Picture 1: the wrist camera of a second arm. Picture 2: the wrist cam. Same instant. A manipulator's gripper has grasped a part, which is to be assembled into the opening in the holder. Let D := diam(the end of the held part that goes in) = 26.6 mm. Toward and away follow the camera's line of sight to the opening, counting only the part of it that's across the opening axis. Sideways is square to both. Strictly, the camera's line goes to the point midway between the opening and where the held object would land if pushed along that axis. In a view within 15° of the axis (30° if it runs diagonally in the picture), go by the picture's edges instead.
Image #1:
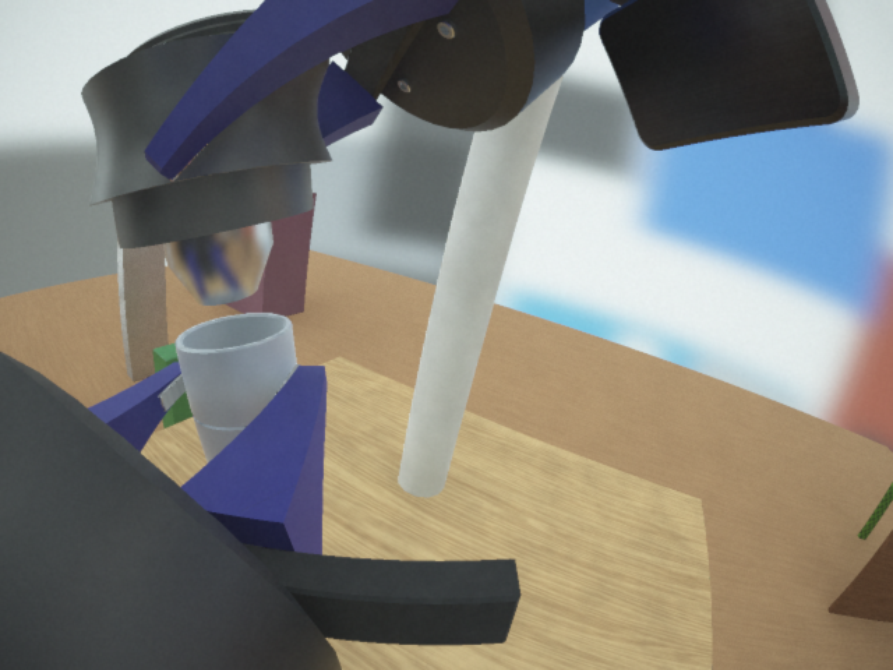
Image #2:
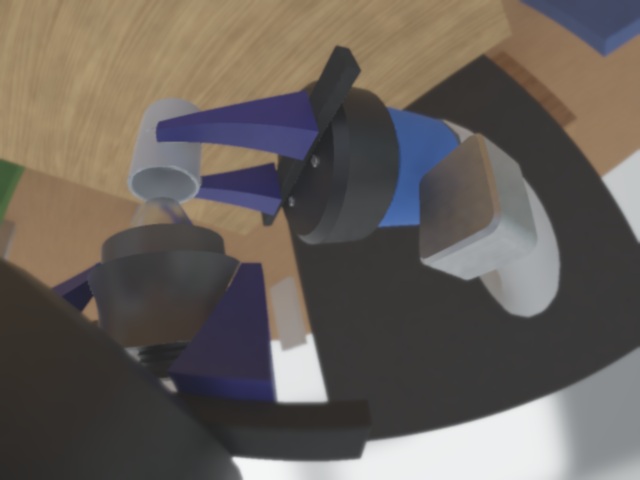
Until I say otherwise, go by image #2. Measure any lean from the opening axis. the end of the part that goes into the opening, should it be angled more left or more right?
right
